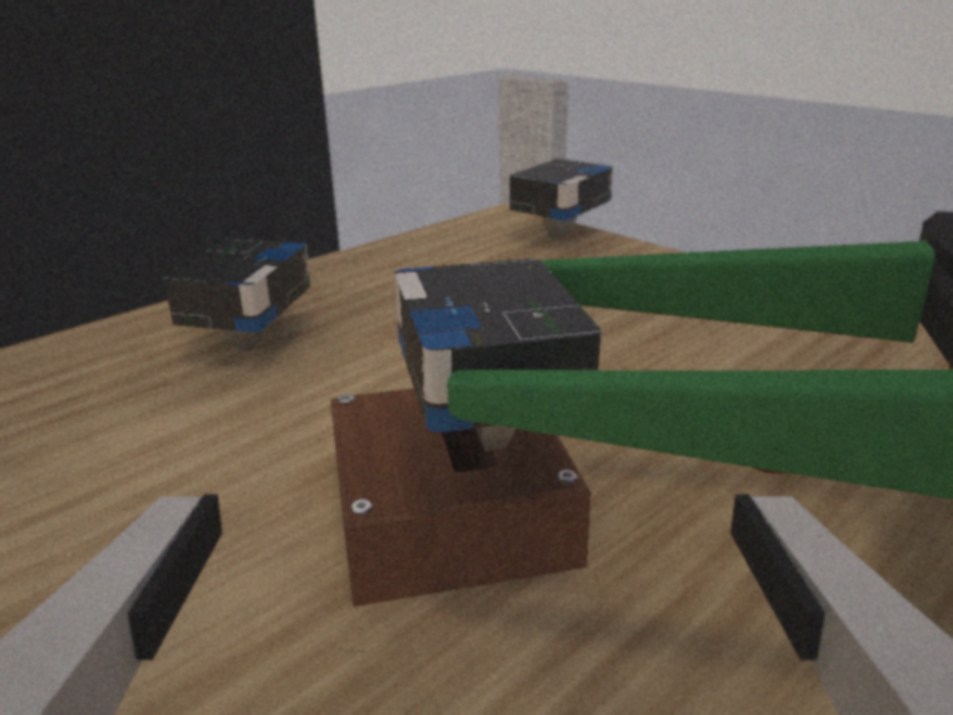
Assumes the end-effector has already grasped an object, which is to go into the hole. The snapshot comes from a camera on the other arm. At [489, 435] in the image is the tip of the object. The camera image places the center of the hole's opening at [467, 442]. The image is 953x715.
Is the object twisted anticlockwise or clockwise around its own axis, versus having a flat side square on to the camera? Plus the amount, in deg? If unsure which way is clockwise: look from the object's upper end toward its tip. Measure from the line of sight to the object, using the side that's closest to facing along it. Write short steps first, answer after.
Across its tip, its midline runs from [479, 437] to [498, 434]
Square to the camera, that would run from [479, 435] to [499, 435]
So it's rolled about 13° anticlockwise
Final answer: 13 deg anticlockwise
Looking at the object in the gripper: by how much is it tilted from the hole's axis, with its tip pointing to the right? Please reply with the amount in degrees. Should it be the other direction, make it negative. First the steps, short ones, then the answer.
Tip at [489, 435]
30 mm back along its center line: [489, 343]
If it were straight, that would be at [487, 343]
The difference has a component of 1.8 px to the right
At about 3.6 px/mm, that's 1.8 / 3.6 = 0.5 mm
Its upper end leans asin(0.5 / 30) = 1° that way, so its tip points to the left
Final answer: -1
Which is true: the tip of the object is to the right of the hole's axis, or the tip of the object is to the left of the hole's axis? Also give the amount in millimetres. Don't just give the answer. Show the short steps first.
Tip at [489, 435], hole at [467, 442]
Gap along the axis ≈ 12.0 mm
Pushed straight in, it lands at [489, 469]
Its miss has a component of 21.8 px to the right
Scale that way ≈ 3.23 px/mm
Offset = 21.8 / 3.23 = 6.7 mm
Final answer: 6.7 mm right
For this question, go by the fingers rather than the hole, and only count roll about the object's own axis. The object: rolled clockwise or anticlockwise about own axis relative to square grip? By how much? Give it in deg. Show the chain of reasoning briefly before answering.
Across its tip, its midline runs from [479, 437] to [498, 434]
Square in the fingers, that would run from [479, 434] to [498, 436]
So it's rolled about 24° anticlockwise
Final answer: 24 deg anticlockwise
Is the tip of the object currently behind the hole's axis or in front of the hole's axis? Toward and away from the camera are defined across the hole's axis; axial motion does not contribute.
In front
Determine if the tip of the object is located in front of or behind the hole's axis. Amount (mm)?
15.3 mm in front
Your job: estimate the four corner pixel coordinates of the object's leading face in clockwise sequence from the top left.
[473, 423], [492, 421], [505, 448], [485, 451]
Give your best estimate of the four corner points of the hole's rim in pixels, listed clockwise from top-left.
[437, 421], [478, 415], [499, 466], [454, 472]
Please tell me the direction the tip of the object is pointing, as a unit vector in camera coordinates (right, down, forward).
[0.01, 0.90, 0.44]
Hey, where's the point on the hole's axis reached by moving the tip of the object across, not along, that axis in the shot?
[466, 409]
